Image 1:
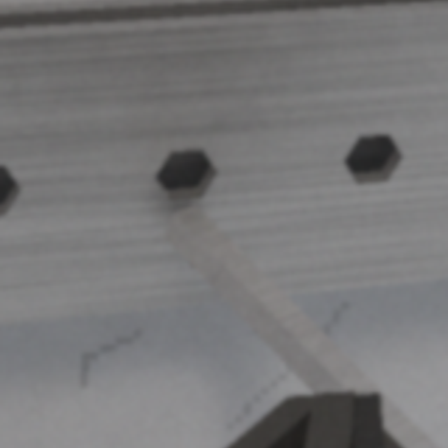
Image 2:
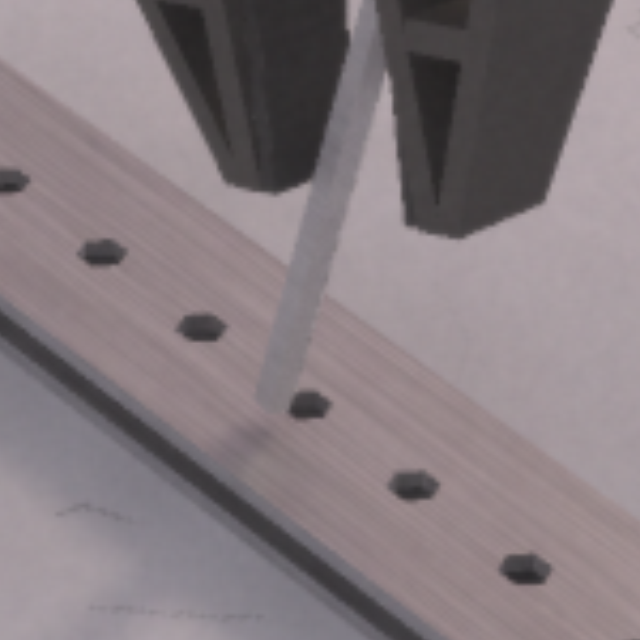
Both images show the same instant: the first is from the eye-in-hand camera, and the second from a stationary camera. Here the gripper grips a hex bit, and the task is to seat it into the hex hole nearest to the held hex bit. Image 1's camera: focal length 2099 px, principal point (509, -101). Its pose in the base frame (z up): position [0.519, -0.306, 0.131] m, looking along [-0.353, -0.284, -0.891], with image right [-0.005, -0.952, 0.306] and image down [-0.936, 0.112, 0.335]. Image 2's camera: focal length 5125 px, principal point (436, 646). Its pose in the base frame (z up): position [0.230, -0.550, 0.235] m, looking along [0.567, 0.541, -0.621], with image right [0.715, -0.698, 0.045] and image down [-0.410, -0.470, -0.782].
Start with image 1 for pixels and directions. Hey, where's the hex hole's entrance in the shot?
(186, 175)

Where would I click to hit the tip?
(184, 225)

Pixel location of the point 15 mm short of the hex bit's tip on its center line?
(300, 343)

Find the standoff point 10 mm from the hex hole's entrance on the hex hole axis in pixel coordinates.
(213, 247)

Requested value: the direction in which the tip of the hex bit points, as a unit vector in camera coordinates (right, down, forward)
[-0.58, -0.37, 0.72]

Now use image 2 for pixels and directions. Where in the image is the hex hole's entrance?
(305, 405)

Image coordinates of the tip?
(273, 399)

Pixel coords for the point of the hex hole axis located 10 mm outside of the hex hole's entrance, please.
(309, 297)

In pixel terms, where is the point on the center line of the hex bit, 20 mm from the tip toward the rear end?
(319, 235)

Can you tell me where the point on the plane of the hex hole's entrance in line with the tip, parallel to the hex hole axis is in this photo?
(273, 416)

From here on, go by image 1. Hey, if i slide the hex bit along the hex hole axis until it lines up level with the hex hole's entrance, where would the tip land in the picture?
(180, 214)

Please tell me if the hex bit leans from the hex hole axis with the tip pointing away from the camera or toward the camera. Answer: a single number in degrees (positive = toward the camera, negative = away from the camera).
10

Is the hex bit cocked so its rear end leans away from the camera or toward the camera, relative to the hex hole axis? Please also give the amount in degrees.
10° away

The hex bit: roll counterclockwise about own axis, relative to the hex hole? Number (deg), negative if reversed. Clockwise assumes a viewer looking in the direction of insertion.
6

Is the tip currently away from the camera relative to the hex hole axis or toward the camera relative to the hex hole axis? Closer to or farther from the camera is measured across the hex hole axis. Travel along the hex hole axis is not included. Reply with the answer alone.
Away

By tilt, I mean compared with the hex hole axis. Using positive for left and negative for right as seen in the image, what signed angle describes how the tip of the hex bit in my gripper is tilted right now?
16°

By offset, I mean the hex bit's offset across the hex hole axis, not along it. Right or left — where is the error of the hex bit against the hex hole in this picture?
Left

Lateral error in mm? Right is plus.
-1.2 mm
